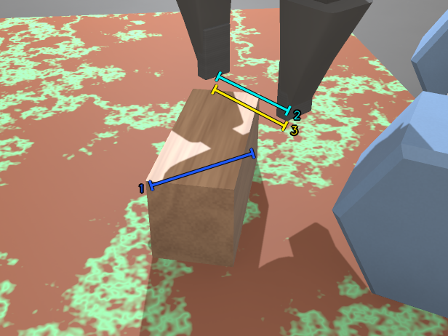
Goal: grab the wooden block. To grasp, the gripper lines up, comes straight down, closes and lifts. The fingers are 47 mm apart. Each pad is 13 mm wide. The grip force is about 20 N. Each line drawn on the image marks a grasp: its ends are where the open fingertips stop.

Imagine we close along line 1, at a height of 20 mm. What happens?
A finger hits the wooden block on the way in.
